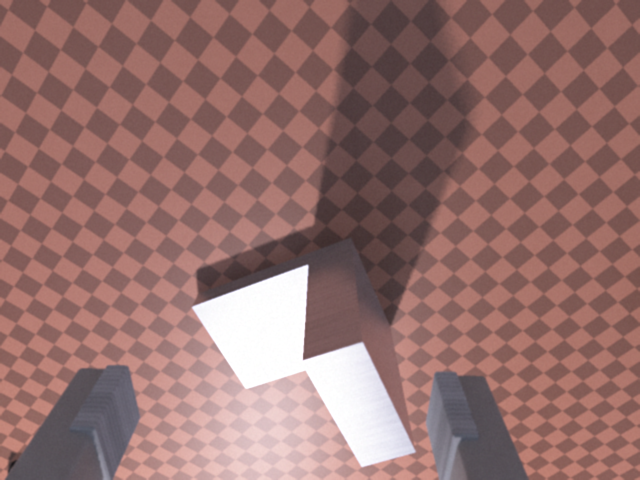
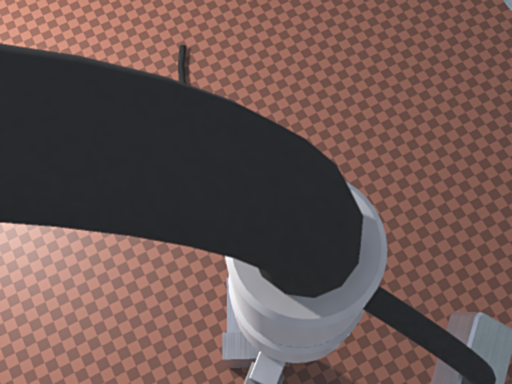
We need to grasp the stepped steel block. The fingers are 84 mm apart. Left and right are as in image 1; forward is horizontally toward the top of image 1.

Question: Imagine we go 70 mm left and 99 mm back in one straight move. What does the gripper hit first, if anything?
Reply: Nothing
